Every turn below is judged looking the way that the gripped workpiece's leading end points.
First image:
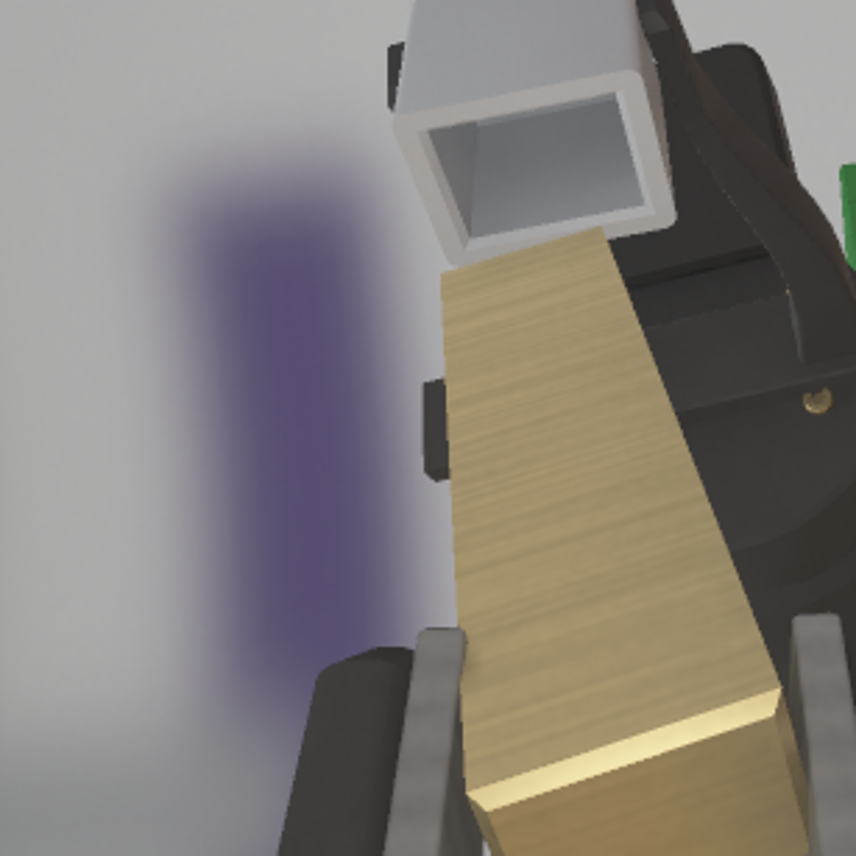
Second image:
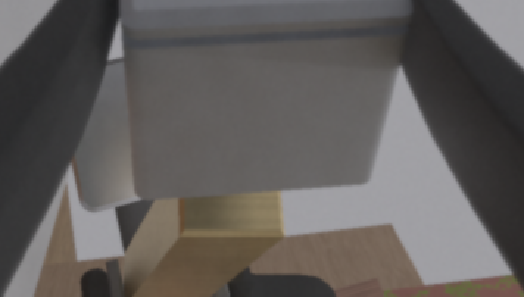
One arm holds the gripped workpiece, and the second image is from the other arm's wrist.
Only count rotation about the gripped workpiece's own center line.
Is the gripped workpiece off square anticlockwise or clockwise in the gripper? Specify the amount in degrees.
12° anticlockwise
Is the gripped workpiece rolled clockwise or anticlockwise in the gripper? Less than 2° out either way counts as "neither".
anticlockwise
